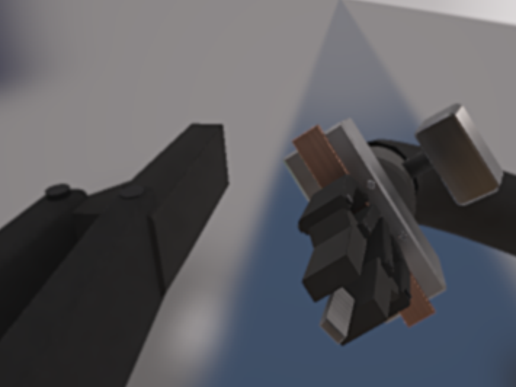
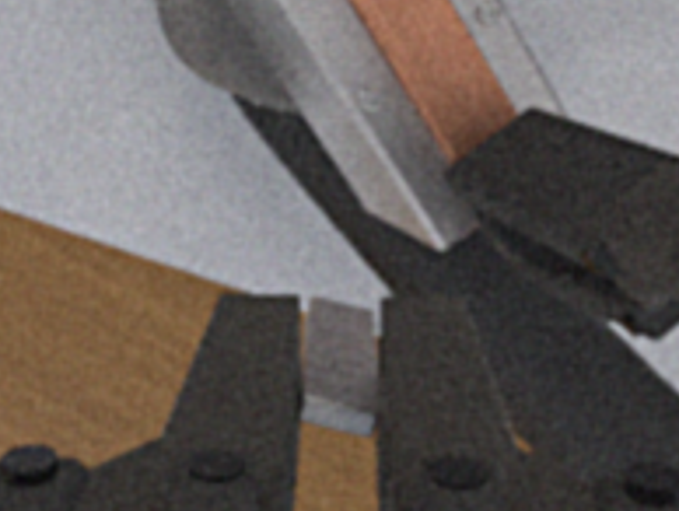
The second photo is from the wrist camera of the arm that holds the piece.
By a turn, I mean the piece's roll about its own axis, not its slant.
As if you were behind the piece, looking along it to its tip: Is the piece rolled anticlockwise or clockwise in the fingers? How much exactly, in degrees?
14 degrees clockwise
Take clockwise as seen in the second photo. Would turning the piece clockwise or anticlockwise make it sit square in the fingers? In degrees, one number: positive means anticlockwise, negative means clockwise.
14
